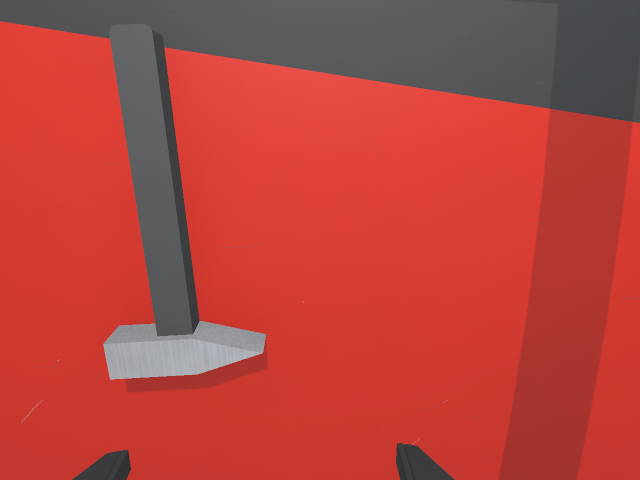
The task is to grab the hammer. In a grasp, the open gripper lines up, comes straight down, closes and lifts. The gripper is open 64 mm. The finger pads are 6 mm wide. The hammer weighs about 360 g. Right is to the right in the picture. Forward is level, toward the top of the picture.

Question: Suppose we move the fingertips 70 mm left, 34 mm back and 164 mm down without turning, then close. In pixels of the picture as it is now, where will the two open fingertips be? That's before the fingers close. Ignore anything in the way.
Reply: (119, 306) and (226, 305)

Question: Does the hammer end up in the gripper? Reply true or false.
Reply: true

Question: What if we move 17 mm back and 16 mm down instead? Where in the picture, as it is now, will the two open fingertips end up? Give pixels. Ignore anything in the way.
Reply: (157, 466) and (382, 461)

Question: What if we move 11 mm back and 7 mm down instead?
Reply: (144, 474) and (389, 468)

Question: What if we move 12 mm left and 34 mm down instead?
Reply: (132, 378) and (337, 374)
